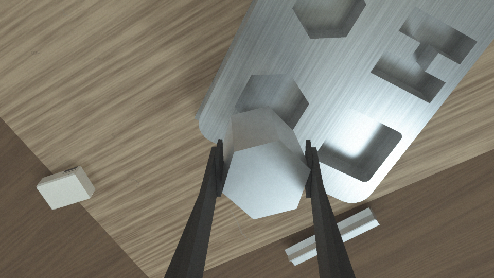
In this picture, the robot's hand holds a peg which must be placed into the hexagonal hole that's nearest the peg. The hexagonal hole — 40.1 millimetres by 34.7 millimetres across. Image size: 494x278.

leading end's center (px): [257, 140]
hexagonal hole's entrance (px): [271, 105]
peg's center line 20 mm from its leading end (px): [260, 156]
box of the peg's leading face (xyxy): [222, 107, 292, 172]
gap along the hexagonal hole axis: 19.5 mm
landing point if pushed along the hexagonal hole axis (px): [258, 123]
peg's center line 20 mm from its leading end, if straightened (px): [256, 160]
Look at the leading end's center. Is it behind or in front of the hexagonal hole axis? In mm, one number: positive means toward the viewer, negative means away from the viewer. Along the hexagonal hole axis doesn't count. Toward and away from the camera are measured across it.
-10.9
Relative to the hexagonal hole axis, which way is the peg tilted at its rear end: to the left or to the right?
right
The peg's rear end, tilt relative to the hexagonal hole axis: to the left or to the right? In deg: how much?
6° right
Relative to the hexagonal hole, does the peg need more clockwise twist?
Yes.
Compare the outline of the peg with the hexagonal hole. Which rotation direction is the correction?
Clockwise
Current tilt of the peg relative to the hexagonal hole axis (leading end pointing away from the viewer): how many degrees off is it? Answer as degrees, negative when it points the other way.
6
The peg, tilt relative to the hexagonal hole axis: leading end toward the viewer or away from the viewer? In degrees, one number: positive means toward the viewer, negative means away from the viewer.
-6
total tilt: 9°
